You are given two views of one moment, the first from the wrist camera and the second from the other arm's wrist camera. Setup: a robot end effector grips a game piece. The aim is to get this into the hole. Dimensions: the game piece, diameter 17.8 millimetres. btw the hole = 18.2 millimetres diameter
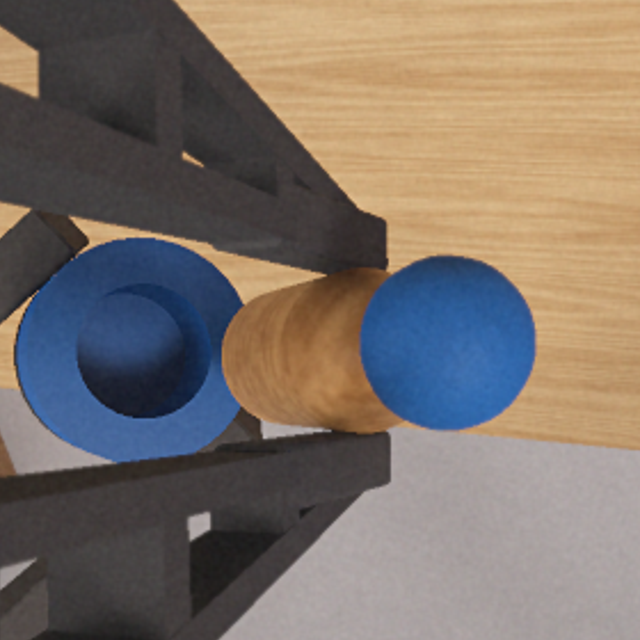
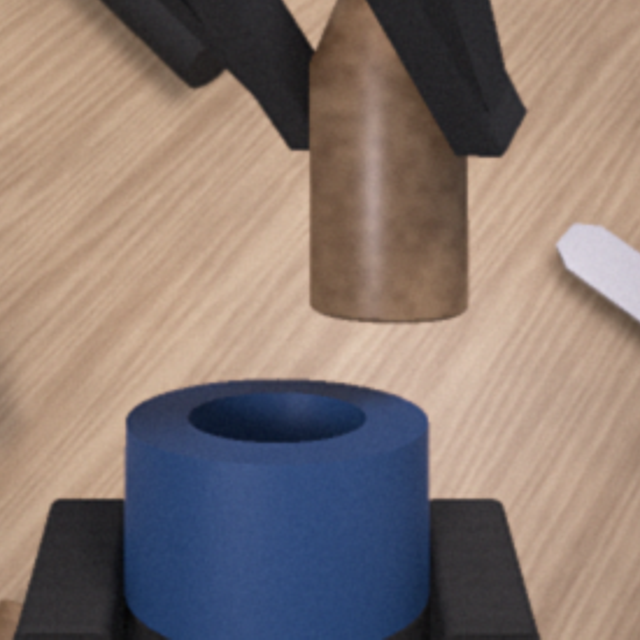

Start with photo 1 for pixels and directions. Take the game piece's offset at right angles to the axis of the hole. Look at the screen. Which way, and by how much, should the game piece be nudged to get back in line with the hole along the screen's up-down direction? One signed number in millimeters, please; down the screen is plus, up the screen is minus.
-0.9 mm

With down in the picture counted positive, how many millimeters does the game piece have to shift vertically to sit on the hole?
-0.9 mm

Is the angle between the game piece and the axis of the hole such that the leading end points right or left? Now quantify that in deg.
0 degrees
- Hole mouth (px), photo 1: [145, 351]
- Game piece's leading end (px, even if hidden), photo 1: [285, 357]
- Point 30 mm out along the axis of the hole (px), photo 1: [198, 341]
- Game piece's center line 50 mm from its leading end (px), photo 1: [466, 341]
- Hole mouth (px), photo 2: [277, 415]
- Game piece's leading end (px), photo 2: [388, 308]
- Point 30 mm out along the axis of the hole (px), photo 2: [277, 122]
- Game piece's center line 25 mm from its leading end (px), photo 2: [388, 88]
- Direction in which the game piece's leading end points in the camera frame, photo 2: [0.00, 1.00, -0.02]
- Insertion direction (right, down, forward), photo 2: [0.00, 1.00, -0.02]
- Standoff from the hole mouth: 8.8 mm
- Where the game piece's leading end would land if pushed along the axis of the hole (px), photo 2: [388, 387]
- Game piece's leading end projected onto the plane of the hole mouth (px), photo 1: [265, 359]
